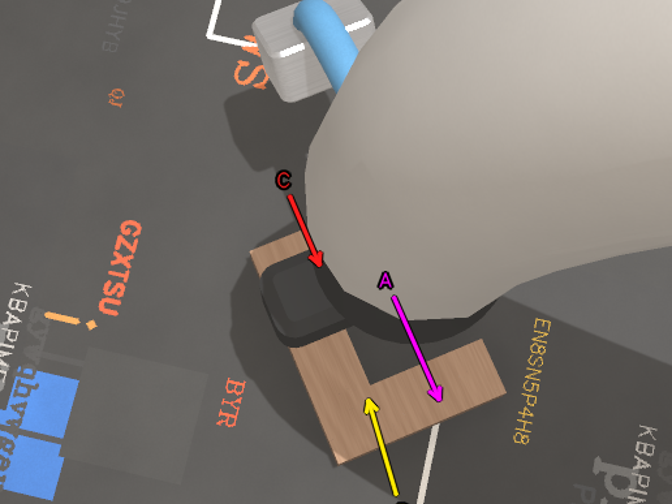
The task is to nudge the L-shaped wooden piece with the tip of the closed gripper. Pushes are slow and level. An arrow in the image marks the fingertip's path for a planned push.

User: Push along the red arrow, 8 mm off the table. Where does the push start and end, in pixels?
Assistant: From (290, 196) to (319, 264)

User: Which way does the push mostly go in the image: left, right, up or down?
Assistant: down

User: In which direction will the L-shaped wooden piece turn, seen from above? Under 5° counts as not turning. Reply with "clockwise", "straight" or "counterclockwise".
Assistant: straight
